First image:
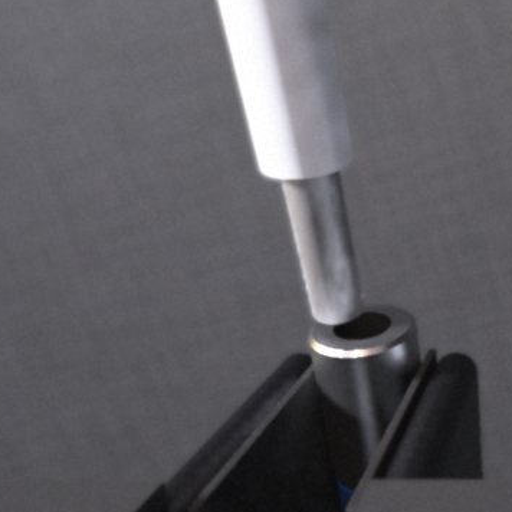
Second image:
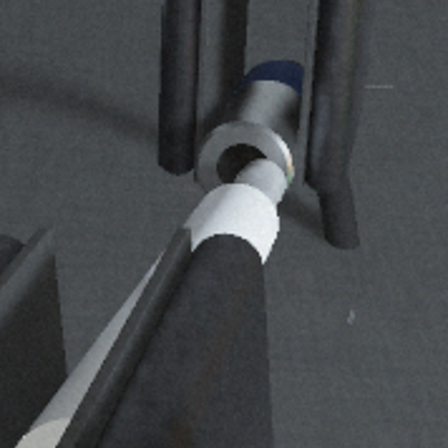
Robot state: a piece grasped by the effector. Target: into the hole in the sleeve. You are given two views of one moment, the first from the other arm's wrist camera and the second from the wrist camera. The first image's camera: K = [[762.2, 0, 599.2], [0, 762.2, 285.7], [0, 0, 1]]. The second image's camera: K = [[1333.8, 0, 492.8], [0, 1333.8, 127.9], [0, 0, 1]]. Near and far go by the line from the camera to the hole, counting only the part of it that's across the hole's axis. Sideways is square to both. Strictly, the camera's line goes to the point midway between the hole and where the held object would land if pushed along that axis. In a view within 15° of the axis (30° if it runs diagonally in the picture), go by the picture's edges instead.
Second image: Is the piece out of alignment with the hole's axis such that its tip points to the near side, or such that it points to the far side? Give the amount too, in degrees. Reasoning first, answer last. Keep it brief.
Tip at (262, 181)
10 mm back along its center line: (244, 210)
If it were straight, that would be at (244, 220)
The difference has a component of 9.1 px to the near side
At about 10.78 px/mm, that's 9.1 / 10.78 = 0.8 mm
Its back end leans asin(0.8 / 10) = 5° that way, so its tip points to the far side
=> far side, 5°
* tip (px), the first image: (339, 310)
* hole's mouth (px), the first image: (362, 325)
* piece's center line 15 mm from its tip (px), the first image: (305, 150)
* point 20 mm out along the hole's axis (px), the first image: (325, 97)
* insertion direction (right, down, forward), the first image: [0.00, 0.89, 0.45]
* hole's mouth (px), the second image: (243, 168)
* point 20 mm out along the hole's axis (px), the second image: (201, 249)
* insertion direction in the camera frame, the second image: [-0.01, -0.29, 0.96]
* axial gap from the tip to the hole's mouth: 1.2 mm
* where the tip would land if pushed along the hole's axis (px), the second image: (264, 177)
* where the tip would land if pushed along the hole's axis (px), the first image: (341, 322)

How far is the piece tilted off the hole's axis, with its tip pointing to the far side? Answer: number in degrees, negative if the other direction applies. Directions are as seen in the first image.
+5

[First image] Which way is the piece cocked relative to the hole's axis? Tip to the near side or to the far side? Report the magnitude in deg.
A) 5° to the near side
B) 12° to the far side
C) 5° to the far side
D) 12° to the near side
C
